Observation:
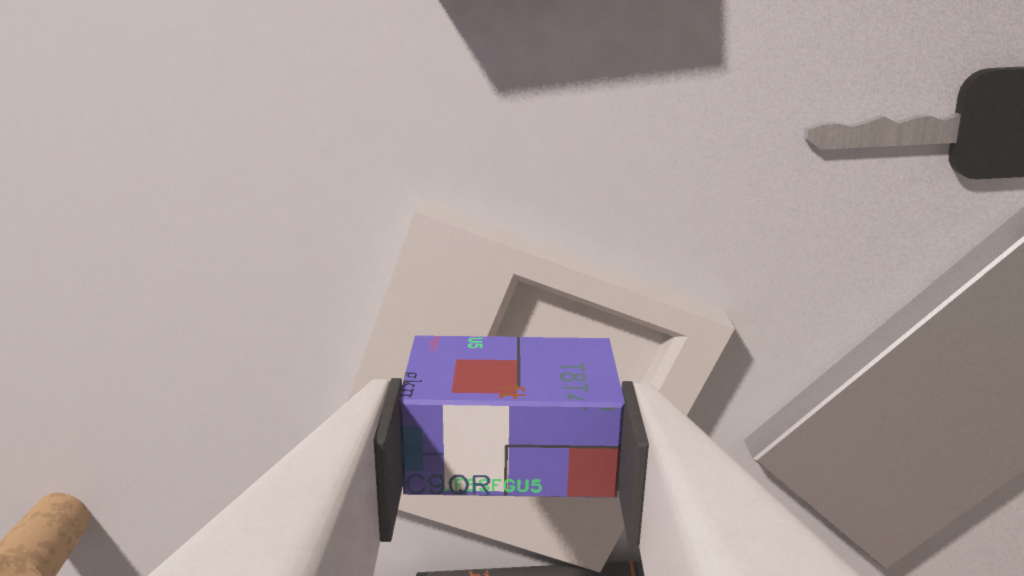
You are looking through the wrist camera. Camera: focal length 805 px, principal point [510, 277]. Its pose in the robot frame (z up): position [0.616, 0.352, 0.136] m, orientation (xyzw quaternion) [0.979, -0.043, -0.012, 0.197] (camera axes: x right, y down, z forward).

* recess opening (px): [580, 351]
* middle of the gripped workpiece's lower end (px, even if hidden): [511, 379]
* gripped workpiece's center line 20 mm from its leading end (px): [510, 441]
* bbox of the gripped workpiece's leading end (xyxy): [418, 336, 605, 419]
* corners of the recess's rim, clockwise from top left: [518, 284], [676, 340], [637, 414], [485, 361]
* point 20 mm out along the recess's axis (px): [587, 399]
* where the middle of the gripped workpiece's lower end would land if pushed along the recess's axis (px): [512, 314]
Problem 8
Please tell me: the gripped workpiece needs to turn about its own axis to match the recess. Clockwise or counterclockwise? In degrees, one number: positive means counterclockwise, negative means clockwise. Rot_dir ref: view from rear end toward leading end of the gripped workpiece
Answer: -20
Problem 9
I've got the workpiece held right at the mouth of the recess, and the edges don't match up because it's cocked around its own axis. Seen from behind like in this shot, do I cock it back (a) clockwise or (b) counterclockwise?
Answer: a
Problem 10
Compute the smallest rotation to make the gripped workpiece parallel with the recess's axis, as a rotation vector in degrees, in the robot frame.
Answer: [0, 0, 0]
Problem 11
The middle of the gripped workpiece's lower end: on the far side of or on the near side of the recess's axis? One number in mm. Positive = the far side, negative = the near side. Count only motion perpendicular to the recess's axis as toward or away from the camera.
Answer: -10
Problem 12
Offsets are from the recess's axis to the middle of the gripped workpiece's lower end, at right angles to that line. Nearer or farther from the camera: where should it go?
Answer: farther
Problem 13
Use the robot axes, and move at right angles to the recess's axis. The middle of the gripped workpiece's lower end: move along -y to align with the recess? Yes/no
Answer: yes
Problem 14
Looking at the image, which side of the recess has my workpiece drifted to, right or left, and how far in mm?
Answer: Left, 14 mm
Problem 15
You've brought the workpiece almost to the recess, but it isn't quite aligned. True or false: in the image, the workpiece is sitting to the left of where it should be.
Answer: True
